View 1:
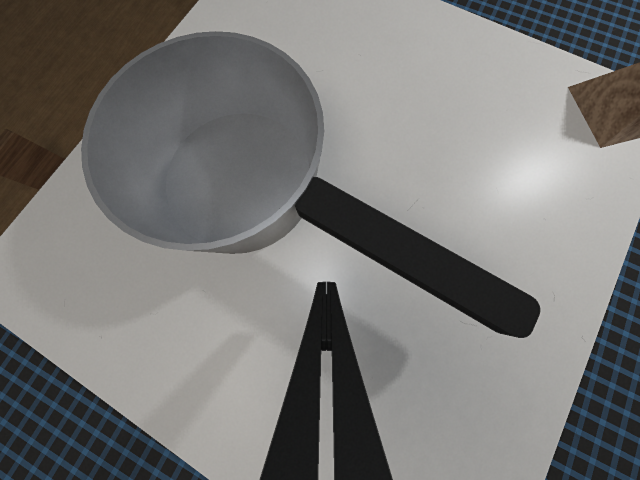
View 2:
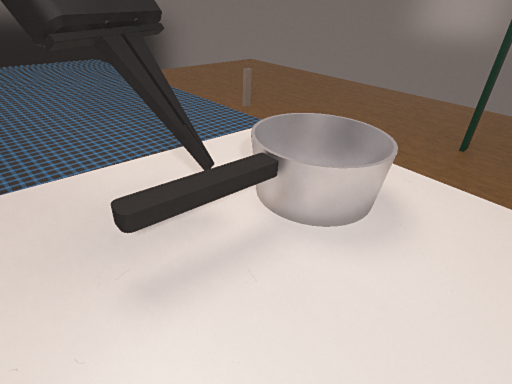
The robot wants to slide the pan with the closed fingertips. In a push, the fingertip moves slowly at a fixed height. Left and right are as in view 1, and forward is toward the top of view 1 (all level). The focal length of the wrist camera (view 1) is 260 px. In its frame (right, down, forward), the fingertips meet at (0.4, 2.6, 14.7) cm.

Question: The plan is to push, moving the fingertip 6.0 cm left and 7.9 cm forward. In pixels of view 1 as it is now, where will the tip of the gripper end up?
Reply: (231, 160)

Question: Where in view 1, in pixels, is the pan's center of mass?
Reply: (237, 169)

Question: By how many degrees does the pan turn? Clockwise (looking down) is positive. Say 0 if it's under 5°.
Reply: 0

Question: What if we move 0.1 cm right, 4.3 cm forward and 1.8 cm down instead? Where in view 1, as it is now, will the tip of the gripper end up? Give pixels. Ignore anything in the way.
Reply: (328, 222)

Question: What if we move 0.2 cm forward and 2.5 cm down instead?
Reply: (326, 284)

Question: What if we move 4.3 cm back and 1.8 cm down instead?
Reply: (326, 359)
